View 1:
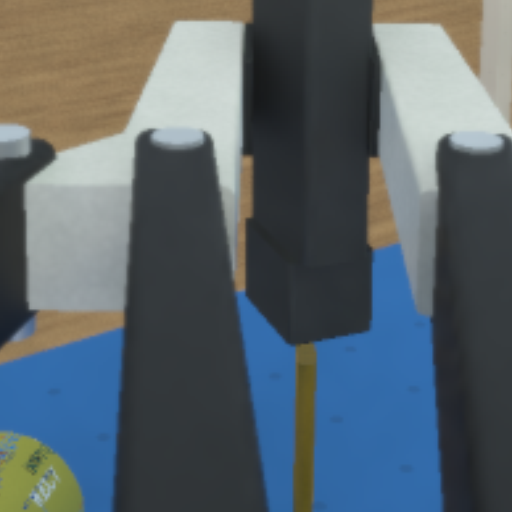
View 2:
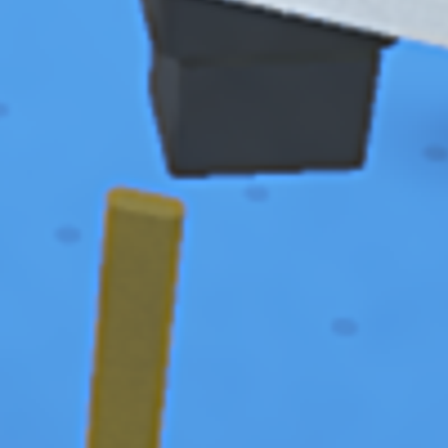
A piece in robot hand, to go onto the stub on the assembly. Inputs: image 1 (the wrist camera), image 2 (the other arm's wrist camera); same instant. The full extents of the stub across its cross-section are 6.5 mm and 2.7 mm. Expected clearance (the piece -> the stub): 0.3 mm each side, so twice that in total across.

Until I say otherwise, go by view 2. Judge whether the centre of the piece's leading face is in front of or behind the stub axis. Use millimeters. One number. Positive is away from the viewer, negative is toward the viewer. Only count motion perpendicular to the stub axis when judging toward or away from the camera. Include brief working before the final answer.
View 2: leading end at [254, 129], stub at [145, 202]
View 1: leading end at [306, 313], stub at [306, 353]
Let g be the gap along the axis, d the offset away from view 2's camera, and s the offset to the right in view 2
s ≈ 7.7 mm
In view 2 it looks 6.3 mm out along the axis: 0.76 g + 0.65 d - 0.02 s = 6.3
In view 1 it looks -0.1 mm across the axis (right is positive): 0.98 d + 0.19 s = -0.1
Solving: g = 9.9 mm, d = -1.6 mm
=> -1.6
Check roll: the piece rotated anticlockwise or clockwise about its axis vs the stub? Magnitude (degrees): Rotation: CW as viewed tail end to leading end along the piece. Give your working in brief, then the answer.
Across its leading end, its midline runs from [156, 133] to [351, 124]
Matched to the stub, that would run from [158, 108] to [352, 149]
So it's rolled about 22° anticlockwise
=> 22° anticlockwise
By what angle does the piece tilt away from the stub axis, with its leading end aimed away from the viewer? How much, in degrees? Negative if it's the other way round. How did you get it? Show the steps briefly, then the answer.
If it were straight, the piece would be seen about 51° from end-on
It's seen about 50° from end-on
Its tail end leans 51 - 50 = 1° toward the viewer, so its leading end points away from the viewer
=> 1
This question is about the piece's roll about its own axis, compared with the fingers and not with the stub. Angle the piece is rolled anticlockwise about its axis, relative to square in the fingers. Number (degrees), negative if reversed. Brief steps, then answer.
Across its leading end, its midline runs from [156, 133] to [351, 124]
Square in the fingers, that would run from [158, 108] to [352, 149]
So it's rolled about 22° anticlockwise
=> 22
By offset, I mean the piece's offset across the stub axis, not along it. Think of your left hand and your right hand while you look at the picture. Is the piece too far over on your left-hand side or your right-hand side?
It's too far over on the right-hand side.
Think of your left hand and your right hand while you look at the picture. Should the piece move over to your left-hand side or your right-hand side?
It should move over to the left-hand side.
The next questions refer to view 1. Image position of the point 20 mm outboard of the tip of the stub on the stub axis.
[309, 213]
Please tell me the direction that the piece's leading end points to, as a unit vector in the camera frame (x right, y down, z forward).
[0.00, 0.97, 0.22]
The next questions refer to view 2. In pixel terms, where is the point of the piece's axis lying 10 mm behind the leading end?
[267, 24]
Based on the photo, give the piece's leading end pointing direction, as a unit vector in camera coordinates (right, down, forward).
[-0.07, 0.78, 0.62]
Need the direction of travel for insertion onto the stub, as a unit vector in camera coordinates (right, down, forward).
[-0.07, 0.79, 0.61]
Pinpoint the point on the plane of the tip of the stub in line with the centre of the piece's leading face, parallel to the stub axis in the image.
[242, 225]
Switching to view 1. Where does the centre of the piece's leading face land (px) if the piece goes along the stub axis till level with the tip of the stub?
[305, 383]
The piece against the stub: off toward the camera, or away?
toward the camera
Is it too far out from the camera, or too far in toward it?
Too far in toward the camera, 7.9 mm.
